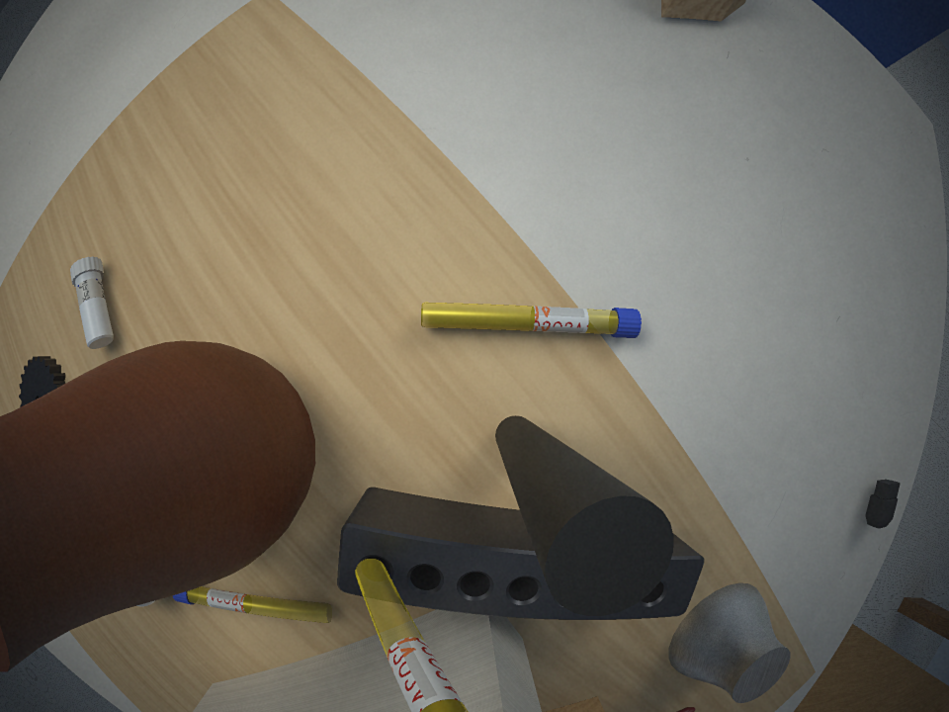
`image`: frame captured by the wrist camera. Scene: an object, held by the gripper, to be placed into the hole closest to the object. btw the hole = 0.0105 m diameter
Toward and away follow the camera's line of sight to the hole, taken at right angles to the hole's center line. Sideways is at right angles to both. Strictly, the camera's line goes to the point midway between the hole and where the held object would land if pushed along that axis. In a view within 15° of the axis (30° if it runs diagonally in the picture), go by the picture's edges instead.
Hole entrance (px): (375, 570)
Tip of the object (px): (369, 570)
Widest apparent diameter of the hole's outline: 31 px
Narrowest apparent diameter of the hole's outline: 25 px
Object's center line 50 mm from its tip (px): (416, 669)
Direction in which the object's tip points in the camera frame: [-0.41, 0.00, 0.91]
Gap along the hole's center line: 7.7 mm
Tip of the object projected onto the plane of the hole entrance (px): (373, 559)
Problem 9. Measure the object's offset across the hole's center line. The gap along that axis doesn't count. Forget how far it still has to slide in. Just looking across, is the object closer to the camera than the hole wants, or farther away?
closer
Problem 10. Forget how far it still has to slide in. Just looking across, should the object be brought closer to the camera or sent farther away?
farther away
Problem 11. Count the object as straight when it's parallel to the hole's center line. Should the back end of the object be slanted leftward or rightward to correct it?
It should be slanted leftward.
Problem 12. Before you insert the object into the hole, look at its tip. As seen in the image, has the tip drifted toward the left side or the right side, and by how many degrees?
The left side, 20 degrees
